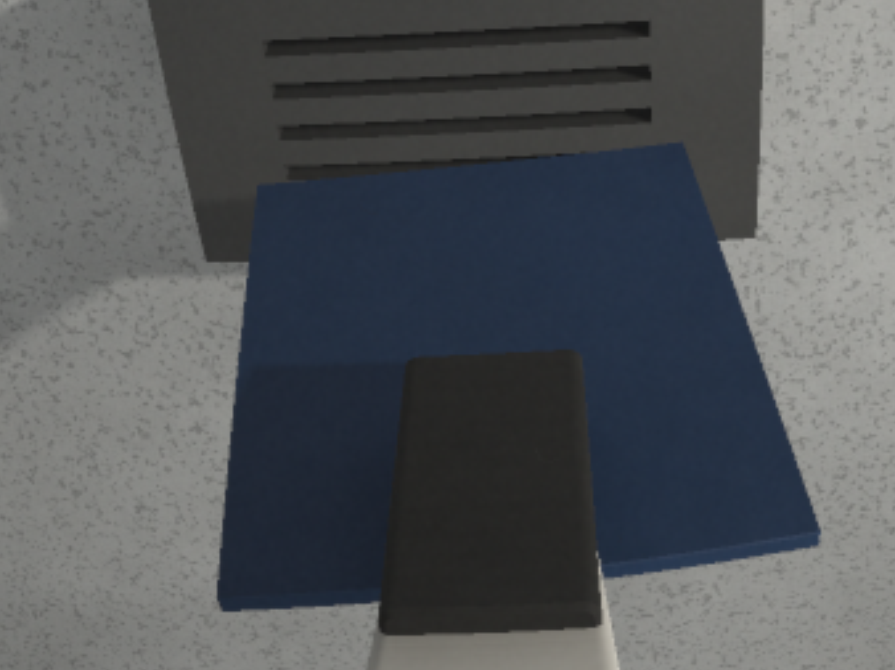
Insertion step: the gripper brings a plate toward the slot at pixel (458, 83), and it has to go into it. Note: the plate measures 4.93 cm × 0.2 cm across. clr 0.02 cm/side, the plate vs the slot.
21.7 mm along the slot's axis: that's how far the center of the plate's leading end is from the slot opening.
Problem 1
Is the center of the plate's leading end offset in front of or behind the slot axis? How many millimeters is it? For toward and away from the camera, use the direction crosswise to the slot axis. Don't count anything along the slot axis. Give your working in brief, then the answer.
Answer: Leading end at (471, 171), slot at (458, 83)
Gap along the axis ≈ 21.7 mm
Pushed straight in, it lands at (476, 74)
Its miss has a component of 10.2 px toward the viewer
Scale that way ≈ 6.61 px/mm
Offset = 10.2 / 6.61 = 1.5 mm
Answer: 1.5 mm in front
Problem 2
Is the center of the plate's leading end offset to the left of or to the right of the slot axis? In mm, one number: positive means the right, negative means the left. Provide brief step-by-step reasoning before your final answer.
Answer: Leading end at (471, 171), slot at (458, 83)
Gap along the axis ≈ 21.7 mm
Pushed straight in, it lands at (476, 74)
Its miss has a component of 16.9 px to the right
Scale that way ≈ 7.76 px/mm
Offset = 16.9 / 7.76 = 2.2 mm
Answer: 2.2
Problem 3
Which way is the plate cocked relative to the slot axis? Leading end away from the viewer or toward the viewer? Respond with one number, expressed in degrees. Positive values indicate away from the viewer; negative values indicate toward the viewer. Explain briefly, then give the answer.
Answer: If it were straight, the plate would be seen about 35° from end-on
It's seen about 35° from end-on
Its rear end leans 35 - 35 = 0°
Answer: 0
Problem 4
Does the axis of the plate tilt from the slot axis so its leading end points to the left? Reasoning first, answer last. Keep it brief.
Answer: Leading end at (471, 171)
20 mm back along its center line: (484, 281)
If it were straight, that would be at (465, 282)
The difference has a component of 18.1 px to the right
At about 9.76 px/mm, that's 18.1 / 9.76 = 1.9 mm
Its rear end leans asin(1.9 / 20) = 5° that way, so its leading end points to the left
Answer: Yes
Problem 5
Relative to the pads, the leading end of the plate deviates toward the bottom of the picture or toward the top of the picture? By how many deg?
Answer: 7° up
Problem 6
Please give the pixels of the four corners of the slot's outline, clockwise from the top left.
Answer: (269, 84), (650, 64), (650, 80), (271, 99)
